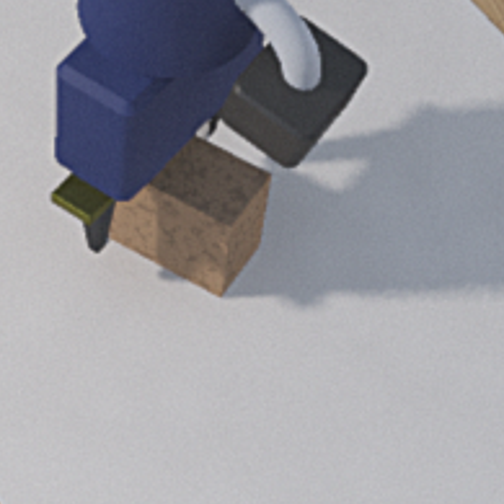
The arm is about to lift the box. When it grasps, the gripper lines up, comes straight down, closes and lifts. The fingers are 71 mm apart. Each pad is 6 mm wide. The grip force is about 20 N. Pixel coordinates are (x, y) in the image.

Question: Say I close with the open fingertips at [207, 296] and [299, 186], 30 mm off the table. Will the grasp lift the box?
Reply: No
